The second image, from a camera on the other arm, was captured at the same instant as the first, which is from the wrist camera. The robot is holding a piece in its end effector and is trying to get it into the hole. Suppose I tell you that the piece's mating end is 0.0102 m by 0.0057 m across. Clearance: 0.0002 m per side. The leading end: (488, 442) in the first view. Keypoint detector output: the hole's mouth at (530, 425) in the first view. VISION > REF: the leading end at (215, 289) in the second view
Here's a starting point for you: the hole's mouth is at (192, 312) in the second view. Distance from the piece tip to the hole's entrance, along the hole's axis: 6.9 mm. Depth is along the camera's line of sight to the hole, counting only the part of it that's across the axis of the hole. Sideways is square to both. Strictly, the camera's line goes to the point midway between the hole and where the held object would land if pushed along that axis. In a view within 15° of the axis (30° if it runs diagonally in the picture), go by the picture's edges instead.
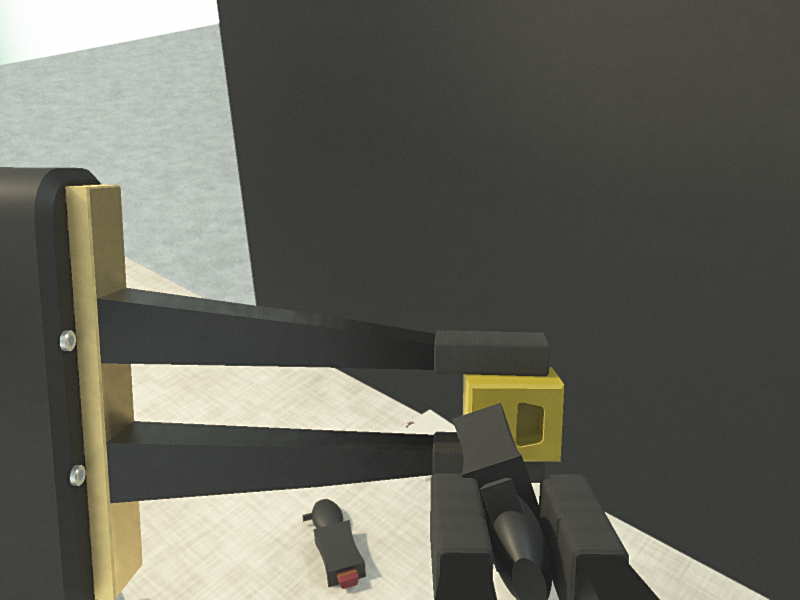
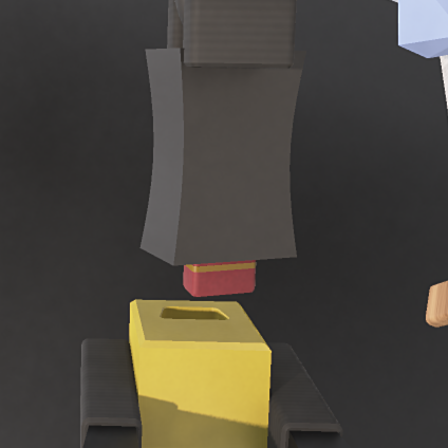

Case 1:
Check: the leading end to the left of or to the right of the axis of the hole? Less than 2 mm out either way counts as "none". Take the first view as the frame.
Left
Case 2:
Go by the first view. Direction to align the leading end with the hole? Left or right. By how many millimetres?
Right, 10 mm
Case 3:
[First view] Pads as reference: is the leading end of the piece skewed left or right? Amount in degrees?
0°
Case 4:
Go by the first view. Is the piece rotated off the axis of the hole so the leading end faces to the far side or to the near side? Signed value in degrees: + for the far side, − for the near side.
0
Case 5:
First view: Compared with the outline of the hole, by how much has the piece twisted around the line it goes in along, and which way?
Anticlockwise, 20°.
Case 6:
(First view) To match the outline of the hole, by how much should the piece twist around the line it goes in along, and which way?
Clockwise, 20°.
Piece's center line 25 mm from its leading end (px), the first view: (502, 490)
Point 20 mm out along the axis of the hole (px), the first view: (546, 458)
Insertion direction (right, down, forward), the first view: [0.01, -0.18, 0.98]
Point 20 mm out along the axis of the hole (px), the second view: (196, 190)
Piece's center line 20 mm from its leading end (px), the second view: (220, 154)
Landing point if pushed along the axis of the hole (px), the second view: (214, 334)
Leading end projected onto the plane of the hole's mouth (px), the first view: (484, 431)
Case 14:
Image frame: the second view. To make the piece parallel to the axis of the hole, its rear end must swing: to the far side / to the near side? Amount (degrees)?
0°
